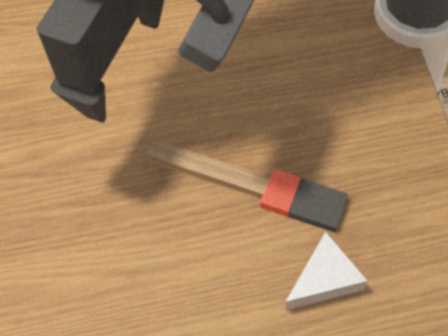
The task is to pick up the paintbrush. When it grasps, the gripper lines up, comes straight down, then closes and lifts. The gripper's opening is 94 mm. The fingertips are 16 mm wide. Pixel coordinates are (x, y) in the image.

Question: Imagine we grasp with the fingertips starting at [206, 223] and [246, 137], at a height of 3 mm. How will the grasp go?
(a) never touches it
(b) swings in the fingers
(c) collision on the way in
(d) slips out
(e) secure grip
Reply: e
